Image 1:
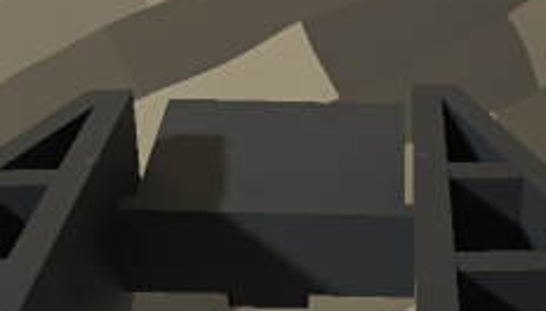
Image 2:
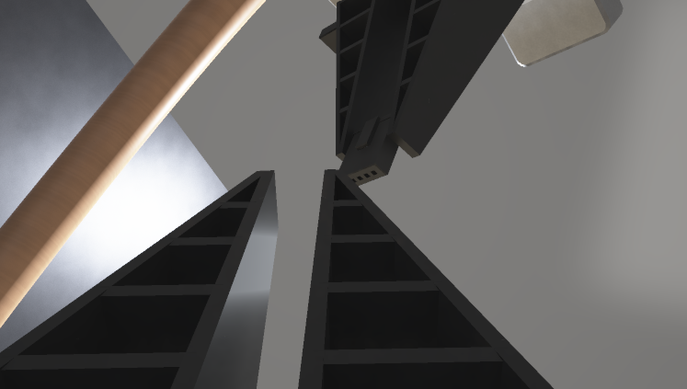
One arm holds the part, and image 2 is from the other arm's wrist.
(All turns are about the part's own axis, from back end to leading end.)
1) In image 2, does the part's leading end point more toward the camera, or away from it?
Toward
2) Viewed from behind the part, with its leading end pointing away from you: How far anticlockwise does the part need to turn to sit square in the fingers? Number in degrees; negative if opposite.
2
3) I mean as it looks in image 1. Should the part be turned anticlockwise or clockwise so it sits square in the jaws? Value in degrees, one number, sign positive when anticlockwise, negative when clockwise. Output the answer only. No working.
2
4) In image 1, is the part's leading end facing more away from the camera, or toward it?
Away
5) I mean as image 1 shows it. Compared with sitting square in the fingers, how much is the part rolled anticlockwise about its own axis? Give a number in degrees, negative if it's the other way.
-2
